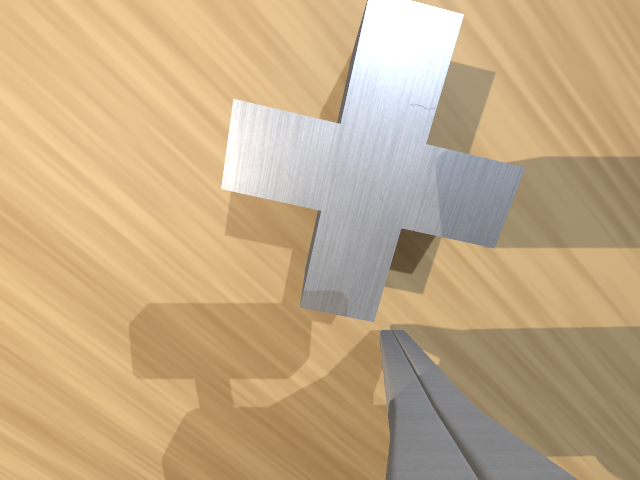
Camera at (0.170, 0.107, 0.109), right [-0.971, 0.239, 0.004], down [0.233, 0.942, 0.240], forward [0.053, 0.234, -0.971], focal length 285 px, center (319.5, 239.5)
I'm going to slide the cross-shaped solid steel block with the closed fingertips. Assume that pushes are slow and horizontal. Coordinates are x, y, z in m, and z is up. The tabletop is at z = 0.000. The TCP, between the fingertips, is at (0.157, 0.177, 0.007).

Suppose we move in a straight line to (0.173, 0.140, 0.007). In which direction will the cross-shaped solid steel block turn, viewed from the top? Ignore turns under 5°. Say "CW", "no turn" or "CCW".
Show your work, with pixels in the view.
The push goes from (391, 334) to (332, 258).
In the view, it goes mostly up.
The center of mass is at (362, 176).
The push's line passes left of the center of mass.
Pushing up, left of the center of mass, turns it clockwise.
Answer: CW
